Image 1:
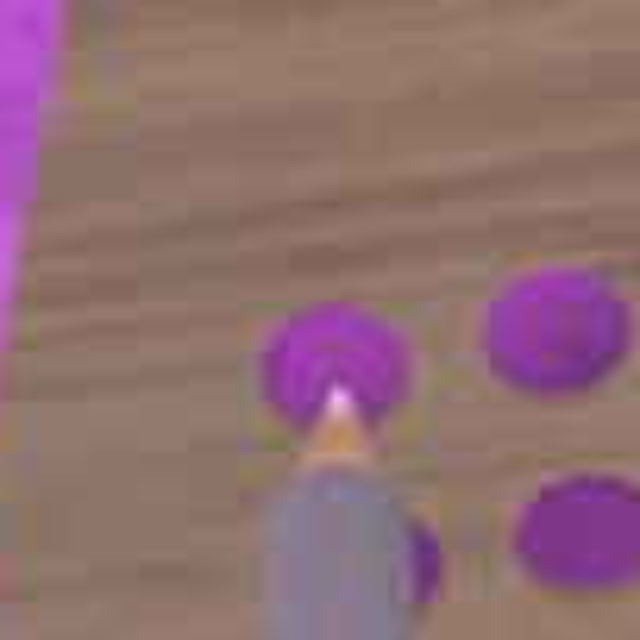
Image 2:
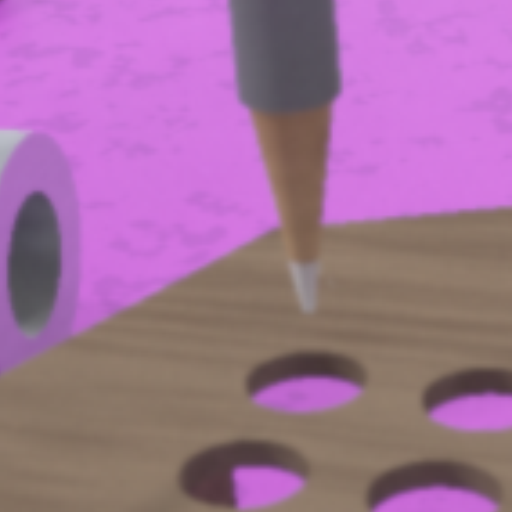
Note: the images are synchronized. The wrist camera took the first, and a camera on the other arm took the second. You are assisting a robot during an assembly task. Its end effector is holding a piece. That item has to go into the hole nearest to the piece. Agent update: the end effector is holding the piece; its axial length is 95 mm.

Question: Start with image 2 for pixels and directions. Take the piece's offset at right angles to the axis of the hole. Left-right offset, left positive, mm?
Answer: -0.8 mm
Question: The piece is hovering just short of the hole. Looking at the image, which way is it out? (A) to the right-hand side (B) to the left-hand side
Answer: A
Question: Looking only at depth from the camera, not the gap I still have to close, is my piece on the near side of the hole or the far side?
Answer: It's on the far side.
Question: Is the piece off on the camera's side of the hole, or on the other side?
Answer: the other side
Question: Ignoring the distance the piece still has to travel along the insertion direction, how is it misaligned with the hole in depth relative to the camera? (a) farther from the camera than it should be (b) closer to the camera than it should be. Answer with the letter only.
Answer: a
